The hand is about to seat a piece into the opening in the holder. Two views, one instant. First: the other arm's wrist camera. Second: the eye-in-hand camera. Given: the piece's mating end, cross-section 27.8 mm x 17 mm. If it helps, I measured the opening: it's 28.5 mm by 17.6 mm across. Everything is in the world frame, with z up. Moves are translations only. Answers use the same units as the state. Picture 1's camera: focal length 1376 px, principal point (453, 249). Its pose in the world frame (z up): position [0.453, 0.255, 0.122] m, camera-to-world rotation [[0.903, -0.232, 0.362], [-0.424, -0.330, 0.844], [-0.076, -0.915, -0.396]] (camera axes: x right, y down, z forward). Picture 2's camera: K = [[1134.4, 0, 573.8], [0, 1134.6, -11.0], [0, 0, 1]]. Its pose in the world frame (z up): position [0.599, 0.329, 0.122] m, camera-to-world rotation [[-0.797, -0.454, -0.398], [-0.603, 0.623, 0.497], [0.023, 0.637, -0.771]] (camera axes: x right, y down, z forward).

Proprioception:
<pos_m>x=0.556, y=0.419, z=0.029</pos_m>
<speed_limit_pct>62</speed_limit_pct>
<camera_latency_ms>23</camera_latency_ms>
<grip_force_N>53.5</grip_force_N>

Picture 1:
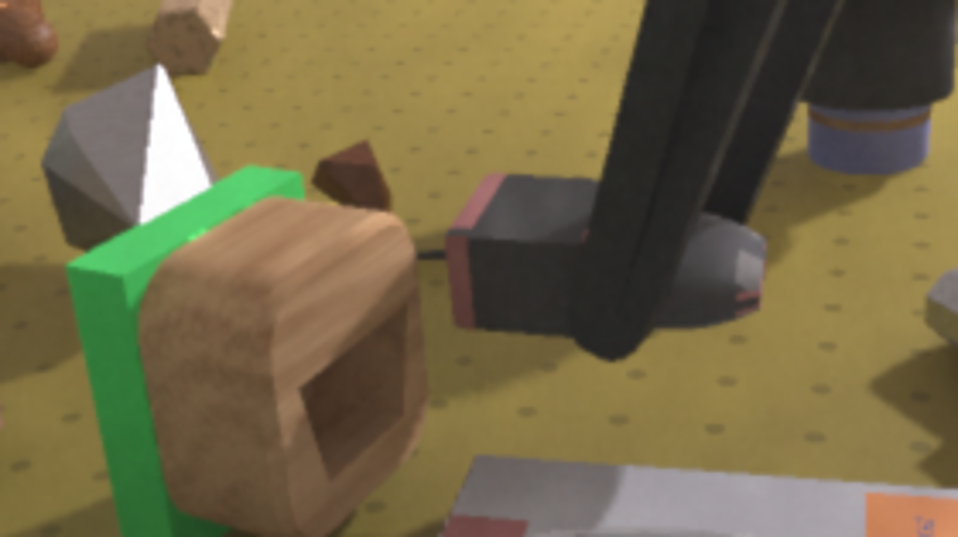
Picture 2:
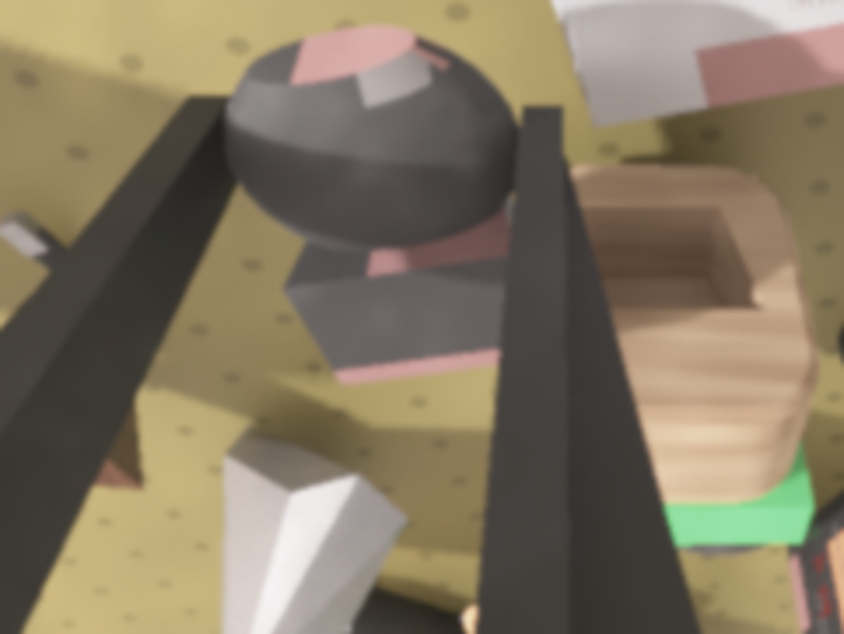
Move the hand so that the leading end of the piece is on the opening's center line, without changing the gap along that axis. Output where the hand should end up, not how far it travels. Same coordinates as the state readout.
x=0.534, y=0.403, z=0.017
